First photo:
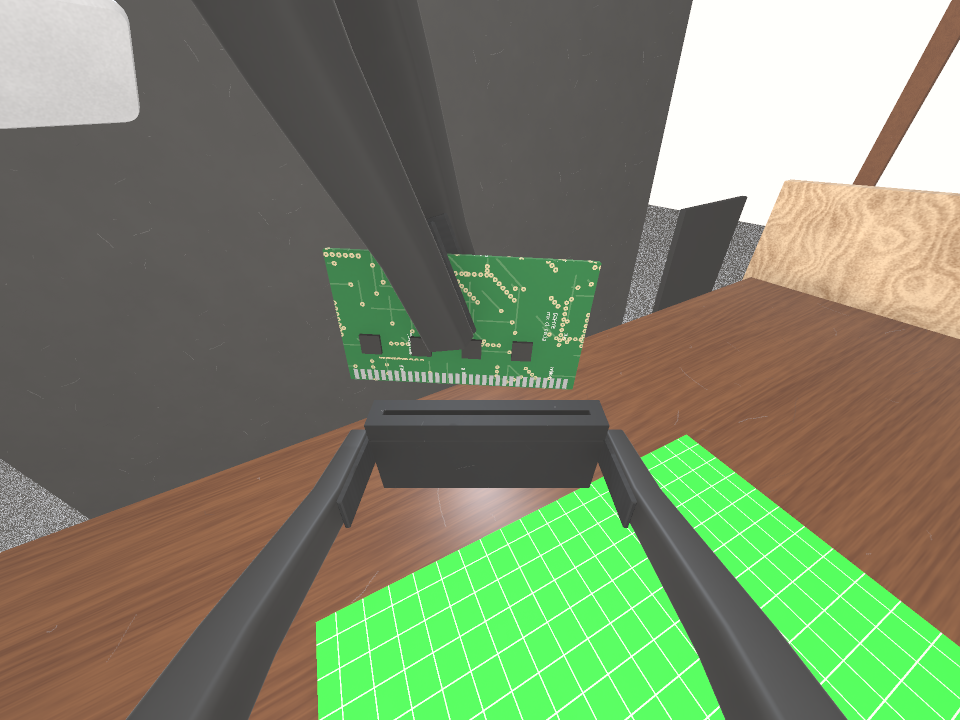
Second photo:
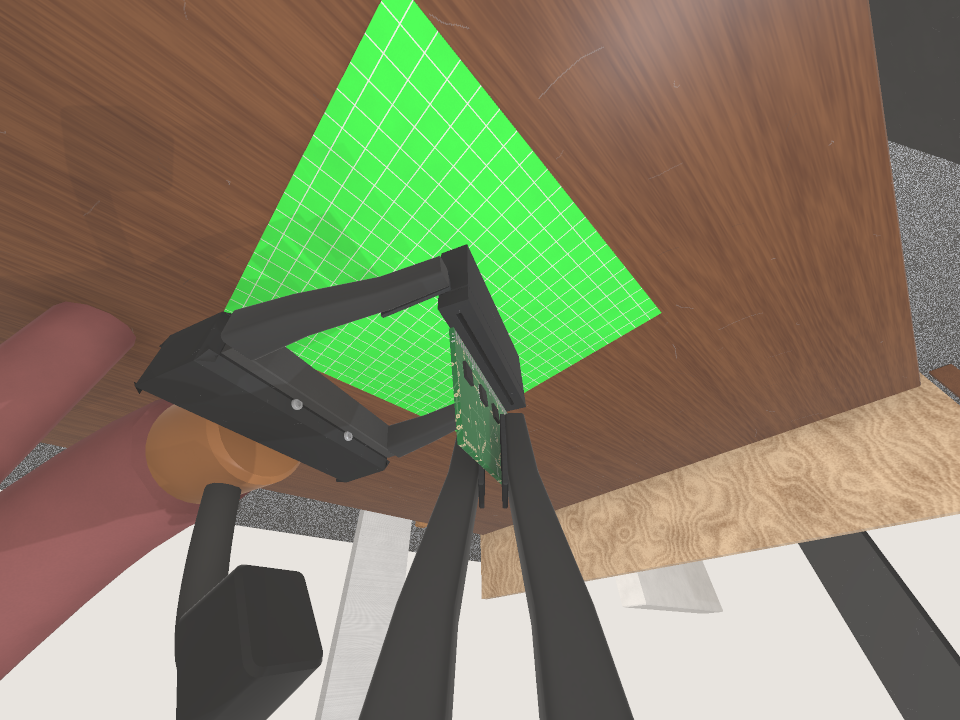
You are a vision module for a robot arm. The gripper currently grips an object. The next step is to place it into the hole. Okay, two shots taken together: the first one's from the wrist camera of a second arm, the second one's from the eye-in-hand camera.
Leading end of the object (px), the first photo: (462, 383)
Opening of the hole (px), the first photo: (486, 412)
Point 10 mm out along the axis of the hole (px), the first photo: (486, 389)
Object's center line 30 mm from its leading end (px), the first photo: (462, 287)
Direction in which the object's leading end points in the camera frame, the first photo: [-0.04, 0.84, 0.53]
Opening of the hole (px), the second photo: (490, 367)
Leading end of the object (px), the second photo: (485, 381)
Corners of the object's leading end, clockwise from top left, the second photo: (450, 330), (455, 329), (509, 416), (506, 417)
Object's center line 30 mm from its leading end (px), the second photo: (497, 456)
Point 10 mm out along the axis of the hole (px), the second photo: (491, 386)
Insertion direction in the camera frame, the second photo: [-0.05, -0.77, 0.63]
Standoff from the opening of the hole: 12 mm
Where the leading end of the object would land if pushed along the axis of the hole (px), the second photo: (484, 357)
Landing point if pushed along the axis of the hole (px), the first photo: (463, 412)

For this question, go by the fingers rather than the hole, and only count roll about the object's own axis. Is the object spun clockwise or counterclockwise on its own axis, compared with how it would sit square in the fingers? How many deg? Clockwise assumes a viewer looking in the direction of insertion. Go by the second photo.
Counterclockwise, 18 deg

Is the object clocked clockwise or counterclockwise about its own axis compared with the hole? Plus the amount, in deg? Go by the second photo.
Clockwise, 1 deg

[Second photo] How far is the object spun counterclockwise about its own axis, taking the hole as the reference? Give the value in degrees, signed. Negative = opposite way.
-1

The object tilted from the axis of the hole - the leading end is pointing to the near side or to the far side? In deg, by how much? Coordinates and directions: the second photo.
Near side, 1 deg

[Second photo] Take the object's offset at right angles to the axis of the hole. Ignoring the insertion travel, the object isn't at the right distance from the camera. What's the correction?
Move it farther from the camera.

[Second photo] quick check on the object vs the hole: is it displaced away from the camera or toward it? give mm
toward the camera, 7 mm

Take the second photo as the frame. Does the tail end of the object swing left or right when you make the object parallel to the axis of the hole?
Left

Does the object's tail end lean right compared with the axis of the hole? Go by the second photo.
Yes

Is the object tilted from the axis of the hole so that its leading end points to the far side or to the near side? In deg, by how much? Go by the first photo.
Near side, 4 deg

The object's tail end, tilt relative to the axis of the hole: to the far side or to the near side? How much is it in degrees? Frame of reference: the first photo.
Far side, 4 deg
